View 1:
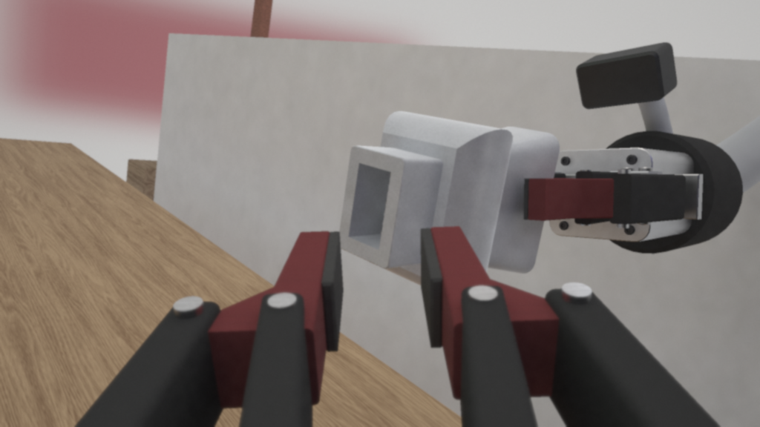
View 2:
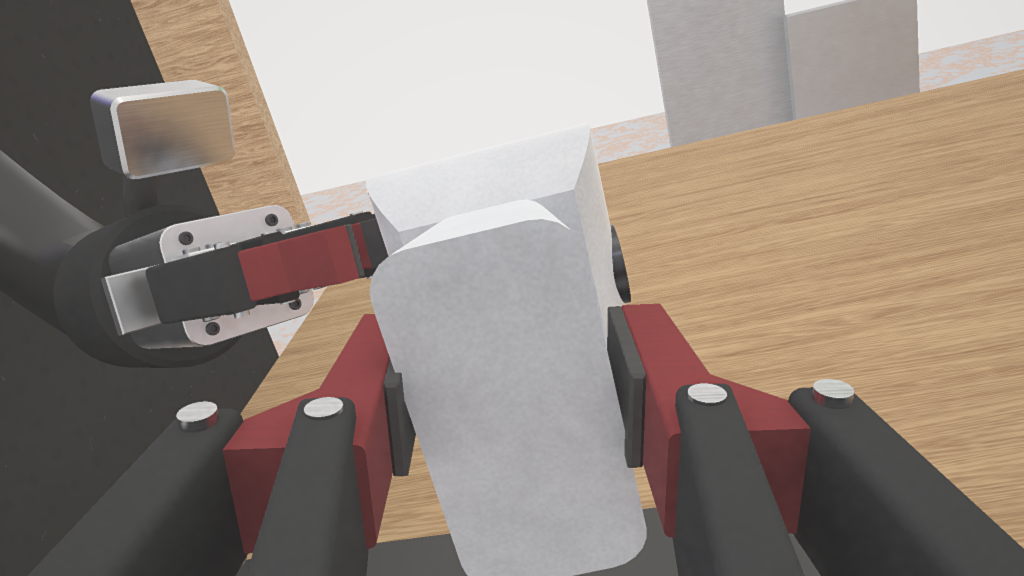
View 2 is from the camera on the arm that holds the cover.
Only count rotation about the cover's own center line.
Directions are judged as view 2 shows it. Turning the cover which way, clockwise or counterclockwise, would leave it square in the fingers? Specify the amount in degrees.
Clockwise, 12°
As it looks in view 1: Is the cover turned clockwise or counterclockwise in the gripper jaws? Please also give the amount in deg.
Clockwise, 12°
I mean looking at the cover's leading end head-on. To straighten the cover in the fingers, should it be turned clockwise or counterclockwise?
Counterclockwise
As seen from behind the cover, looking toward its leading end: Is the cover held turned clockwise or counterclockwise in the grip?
Counterclockwise
